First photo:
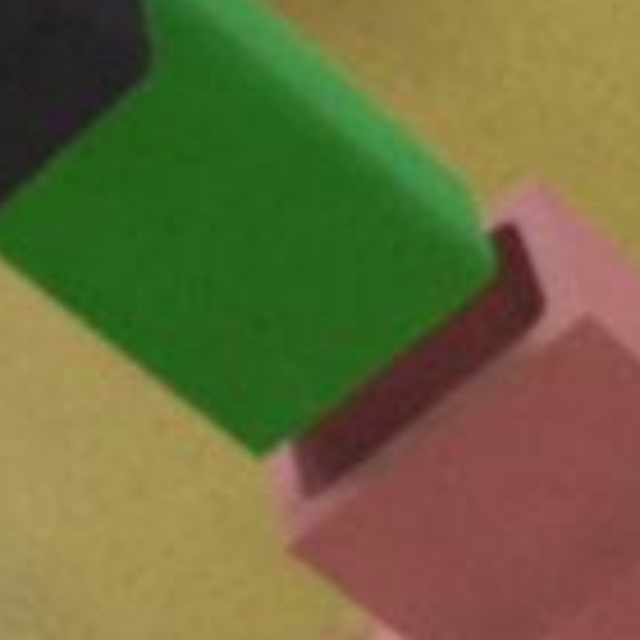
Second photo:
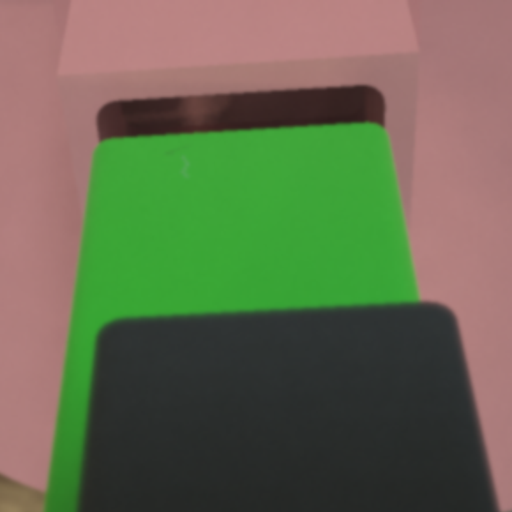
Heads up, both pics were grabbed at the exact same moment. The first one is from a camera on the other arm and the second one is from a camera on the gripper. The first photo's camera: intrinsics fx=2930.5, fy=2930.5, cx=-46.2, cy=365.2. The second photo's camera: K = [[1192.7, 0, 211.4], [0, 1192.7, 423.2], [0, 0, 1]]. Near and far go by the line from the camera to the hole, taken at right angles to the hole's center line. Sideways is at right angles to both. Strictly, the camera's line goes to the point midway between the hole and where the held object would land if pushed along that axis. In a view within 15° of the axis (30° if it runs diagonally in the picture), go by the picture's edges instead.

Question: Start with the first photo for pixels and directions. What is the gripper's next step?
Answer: It's lined up and straight, so slide it straight in.
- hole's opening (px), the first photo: [409, 359]
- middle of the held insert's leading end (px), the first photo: [359, 320]
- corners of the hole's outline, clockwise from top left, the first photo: [279, 400], [514, 211], [551, 314], [304, 508]
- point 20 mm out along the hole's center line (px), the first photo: [164, 157]
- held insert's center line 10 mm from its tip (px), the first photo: [238, 219]
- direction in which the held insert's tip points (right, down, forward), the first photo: [0.72, 0.54, 0.44]
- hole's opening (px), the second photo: [242, 162]
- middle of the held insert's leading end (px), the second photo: [243, 200]
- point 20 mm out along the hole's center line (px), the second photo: [248, 373]
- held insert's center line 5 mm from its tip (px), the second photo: [244, 249]
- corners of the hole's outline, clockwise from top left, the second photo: [92, 101], [386, 83], [381, 219], [113, 234]
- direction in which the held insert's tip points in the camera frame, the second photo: [0.00, -0.70, 0.71]
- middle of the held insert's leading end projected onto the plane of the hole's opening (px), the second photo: [242, 163]
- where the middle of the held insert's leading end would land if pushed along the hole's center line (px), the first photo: [409, 360]
